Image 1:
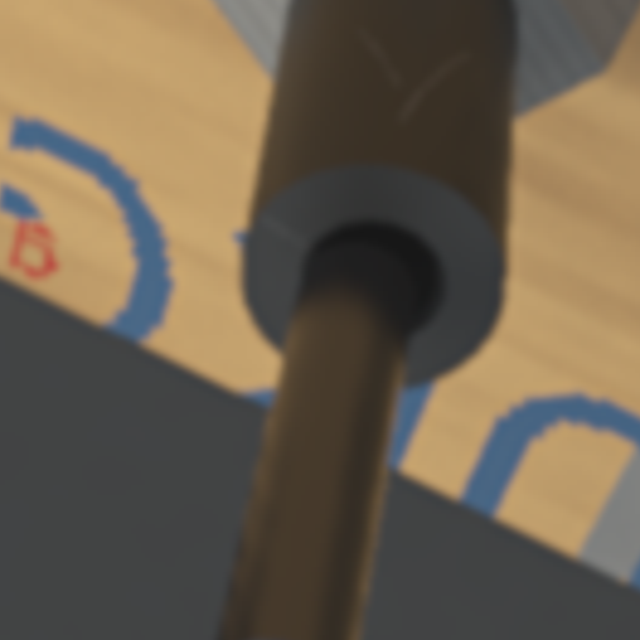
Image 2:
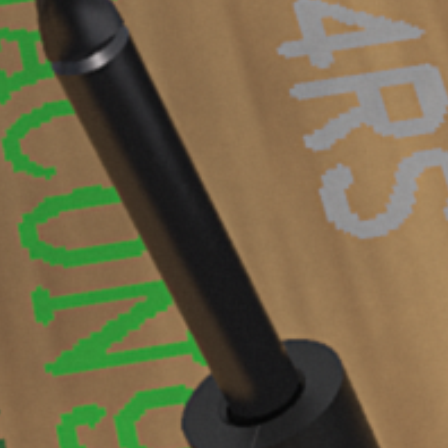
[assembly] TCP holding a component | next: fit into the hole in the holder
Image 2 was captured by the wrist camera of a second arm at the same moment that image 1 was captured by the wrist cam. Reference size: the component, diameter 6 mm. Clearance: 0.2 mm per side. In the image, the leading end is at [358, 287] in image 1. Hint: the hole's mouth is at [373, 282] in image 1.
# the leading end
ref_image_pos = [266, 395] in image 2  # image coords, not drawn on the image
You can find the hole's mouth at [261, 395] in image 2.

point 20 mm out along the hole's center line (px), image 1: [345, 519]
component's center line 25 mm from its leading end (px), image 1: [299, 581]
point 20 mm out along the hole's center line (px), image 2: [162, 189]
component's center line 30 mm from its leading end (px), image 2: [108, 84]
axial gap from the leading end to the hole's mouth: 0.3 mm
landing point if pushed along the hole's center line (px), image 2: [267, 398]
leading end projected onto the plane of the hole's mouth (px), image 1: [359, 284]

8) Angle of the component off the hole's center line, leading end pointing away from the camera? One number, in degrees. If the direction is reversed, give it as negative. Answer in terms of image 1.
1

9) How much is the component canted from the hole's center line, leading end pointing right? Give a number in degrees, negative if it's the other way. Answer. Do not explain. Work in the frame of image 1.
2

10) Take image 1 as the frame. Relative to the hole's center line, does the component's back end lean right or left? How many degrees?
left, 2°

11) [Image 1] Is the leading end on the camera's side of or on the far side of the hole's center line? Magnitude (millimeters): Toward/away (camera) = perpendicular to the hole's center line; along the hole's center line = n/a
far side, 0.3 mm
